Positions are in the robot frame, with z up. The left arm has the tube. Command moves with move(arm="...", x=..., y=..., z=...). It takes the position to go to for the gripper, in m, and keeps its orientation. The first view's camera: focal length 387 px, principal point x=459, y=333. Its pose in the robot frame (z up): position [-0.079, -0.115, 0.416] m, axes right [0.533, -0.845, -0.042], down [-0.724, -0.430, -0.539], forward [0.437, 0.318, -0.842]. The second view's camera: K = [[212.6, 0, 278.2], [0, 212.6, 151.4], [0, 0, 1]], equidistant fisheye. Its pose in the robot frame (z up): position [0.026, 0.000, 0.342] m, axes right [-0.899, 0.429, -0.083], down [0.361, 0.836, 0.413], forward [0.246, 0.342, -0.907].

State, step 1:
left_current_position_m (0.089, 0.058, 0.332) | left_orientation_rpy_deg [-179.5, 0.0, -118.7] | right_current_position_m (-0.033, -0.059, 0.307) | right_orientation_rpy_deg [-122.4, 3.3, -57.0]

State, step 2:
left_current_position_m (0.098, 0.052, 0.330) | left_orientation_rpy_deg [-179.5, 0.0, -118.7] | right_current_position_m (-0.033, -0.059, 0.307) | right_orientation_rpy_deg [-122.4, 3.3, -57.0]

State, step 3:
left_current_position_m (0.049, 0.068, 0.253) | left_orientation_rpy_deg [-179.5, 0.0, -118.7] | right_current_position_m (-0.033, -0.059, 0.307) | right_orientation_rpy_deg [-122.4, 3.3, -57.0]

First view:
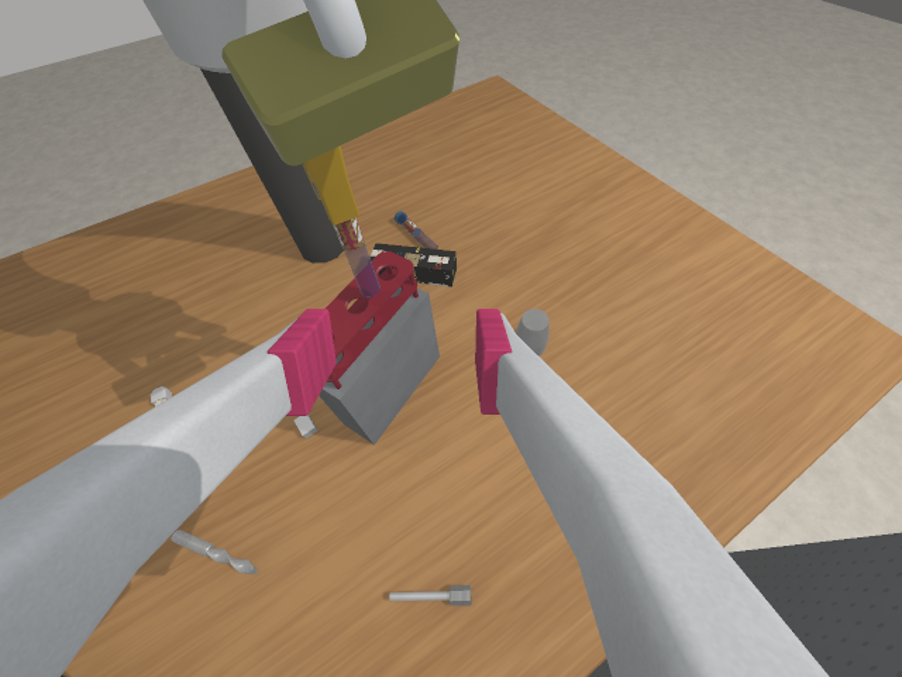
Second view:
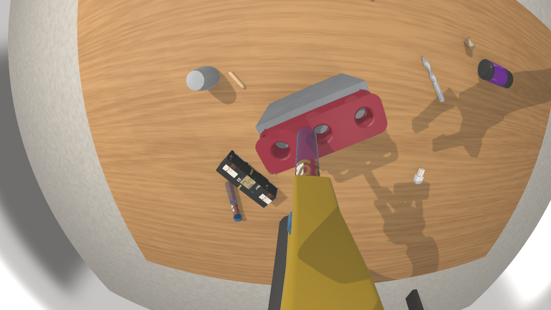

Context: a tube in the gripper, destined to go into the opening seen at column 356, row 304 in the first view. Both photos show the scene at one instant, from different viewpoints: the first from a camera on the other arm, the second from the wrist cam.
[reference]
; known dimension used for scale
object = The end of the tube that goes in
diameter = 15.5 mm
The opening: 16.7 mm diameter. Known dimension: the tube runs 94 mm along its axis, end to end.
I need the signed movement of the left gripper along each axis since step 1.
(-0.040, 0.010, -0.079)

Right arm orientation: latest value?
[-122.4, 3.3, -57.0]
